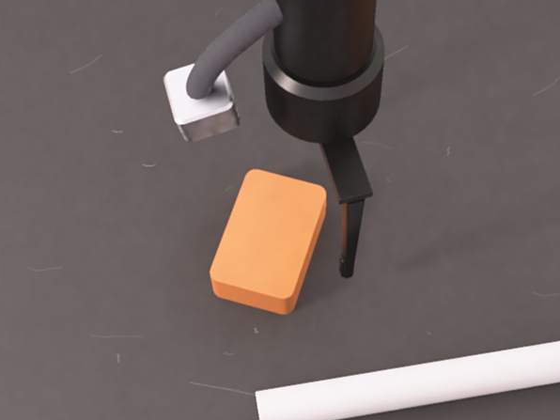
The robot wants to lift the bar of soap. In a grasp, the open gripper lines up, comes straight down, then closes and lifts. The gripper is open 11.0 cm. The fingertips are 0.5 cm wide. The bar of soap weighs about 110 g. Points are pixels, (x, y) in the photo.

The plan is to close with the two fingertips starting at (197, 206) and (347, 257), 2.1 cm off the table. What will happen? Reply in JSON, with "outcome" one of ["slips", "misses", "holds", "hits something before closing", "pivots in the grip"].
{"outcome": "holds"}
